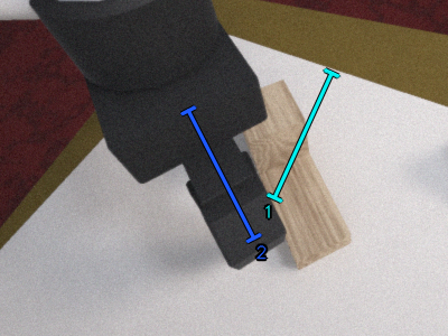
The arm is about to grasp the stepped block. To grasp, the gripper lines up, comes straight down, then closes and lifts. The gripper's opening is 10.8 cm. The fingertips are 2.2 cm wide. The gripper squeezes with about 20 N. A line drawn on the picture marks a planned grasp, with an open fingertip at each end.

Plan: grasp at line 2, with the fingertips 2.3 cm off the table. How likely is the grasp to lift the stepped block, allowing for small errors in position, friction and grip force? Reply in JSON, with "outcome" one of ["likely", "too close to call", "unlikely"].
{"outcome": "unlikely"}
